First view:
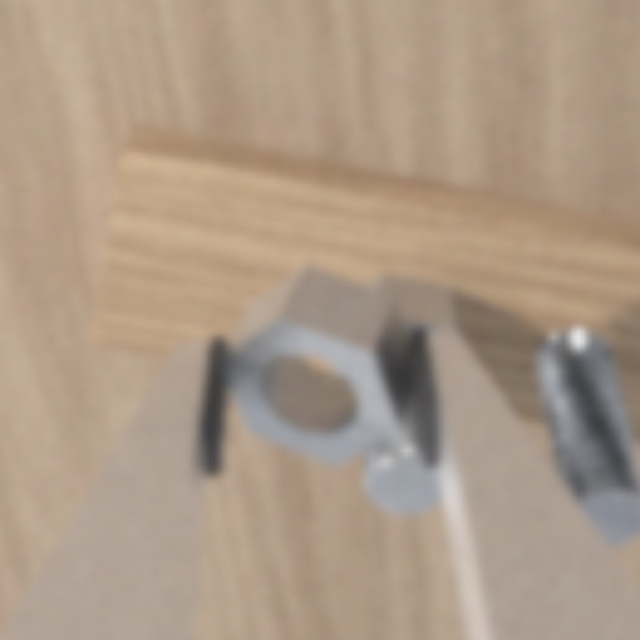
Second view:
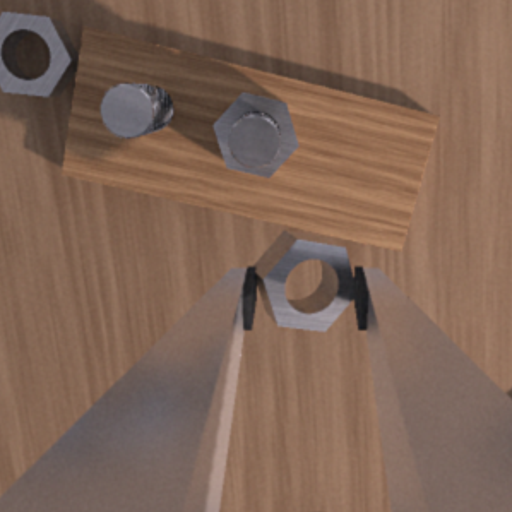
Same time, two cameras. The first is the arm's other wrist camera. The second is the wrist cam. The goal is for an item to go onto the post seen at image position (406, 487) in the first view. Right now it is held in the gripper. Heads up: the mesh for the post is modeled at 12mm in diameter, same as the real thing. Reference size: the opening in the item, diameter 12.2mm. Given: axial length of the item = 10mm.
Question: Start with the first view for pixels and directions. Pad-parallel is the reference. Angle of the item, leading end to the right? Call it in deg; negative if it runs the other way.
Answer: 19
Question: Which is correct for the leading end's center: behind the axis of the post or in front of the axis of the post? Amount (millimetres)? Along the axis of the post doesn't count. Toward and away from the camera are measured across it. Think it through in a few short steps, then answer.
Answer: Leading end at (333, 335), post at (406, 487)
Gap along the axis ≈ 3.0 mm
Pushed straight on, it lands at (334, 319)
Its miss has a component of 167.8 px toward the viewer
Scale that way ≈ 5.67 px/mm
Offset = 167.8 / 5.67 = 29.6 mm
Answer: In front, 29.6 mm
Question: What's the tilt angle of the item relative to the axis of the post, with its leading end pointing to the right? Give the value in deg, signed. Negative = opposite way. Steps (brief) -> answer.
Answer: Leading end at (333, 335)
10 mm back along its center line: (308, 393)
If it were straight, that would be at (331, 396)
The difference has a component of 23.5 px to the left
At about 8.76 px/mm, that's 23.5 / 8.76 = 2.7 mm
Its tail end leans asin(2.7 / 10) = 16° that way, so its leading end points to the right
Answer: 16
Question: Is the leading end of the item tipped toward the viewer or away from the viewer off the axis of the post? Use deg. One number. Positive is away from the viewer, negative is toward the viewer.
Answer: 0
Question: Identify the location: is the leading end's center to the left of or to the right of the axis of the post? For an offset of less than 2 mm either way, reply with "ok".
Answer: Left
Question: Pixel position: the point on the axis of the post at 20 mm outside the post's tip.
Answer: (411, 619)
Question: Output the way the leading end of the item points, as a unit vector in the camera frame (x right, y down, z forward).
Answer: [0.28, -0.47, 0.84]
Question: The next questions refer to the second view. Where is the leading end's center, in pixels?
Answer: (297, 274)
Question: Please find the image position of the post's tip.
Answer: (254, 142)
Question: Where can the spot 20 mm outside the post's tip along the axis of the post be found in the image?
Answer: (252, 149)
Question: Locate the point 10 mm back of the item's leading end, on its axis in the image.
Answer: (311, 286)
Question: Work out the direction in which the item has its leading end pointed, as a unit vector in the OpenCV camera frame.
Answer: [-0.32, -0.25, 0.91]
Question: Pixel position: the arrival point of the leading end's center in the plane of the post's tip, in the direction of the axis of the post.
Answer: (296, 271)
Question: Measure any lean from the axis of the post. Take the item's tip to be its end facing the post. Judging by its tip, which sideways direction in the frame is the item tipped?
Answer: Left
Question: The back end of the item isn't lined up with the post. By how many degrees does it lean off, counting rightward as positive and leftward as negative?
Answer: +16°
